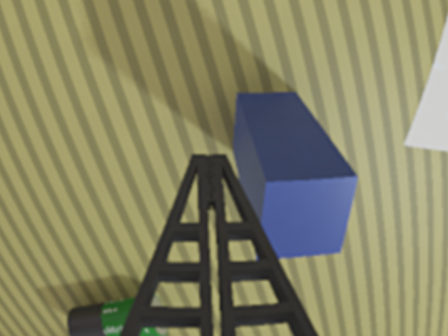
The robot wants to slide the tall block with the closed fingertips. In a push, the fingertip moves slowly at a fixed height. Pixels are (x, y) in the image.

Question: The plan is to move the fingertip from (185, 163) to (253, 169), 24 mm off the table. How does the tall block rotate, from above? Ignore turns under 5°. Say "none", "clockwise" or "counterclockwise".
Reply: counterclockwise
